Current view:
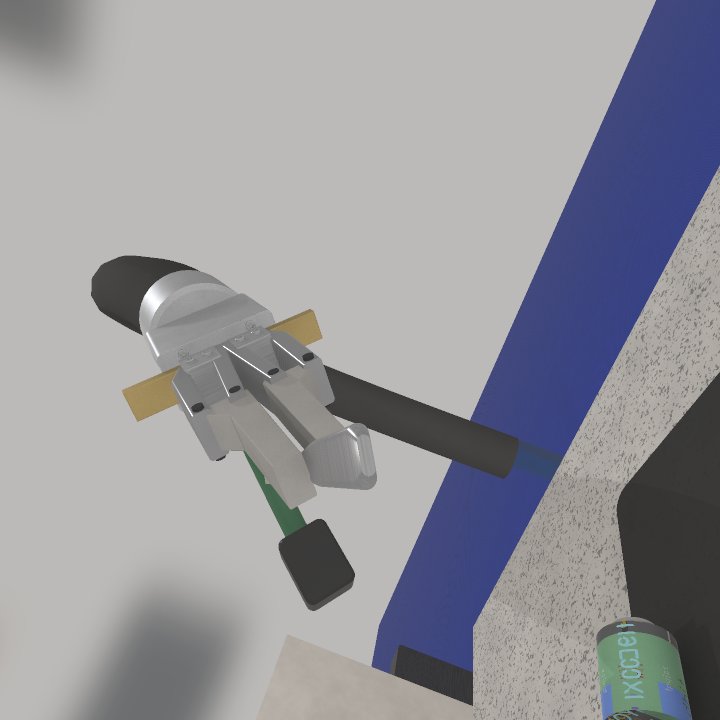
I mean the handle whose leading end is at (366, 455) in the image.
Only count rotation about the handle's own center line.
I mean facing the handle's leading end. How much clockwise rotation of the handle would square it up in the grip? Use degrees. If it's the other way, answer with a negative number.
-17.0

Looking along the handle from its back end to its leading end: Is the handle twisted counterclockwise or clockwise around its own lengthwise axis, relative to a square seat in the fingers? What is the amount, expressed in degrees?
17.0° counterclockwise

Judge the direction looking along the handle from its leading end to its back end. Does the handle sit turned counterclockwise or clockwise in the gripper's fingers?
clockwise

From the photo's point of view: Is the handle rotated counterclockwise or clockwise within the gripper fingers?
clockwise
